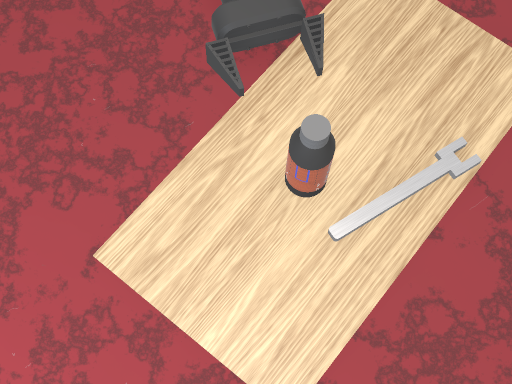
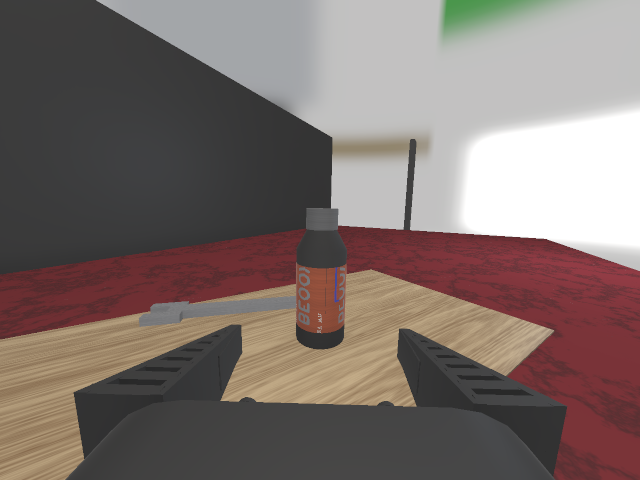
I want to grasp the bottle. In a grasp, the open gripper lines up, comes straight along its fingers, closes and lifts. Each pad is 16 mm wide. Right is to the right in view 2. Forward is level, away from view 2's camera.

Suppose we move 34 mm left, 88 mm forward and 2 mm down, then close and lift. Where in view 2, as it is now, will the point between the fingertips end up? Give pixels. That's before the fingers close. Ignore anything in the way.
(282, 285)

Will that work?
No

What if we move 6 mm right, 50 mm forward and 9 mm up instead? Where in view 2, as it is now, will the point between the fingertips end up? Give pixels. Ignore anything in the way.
(328, 290)
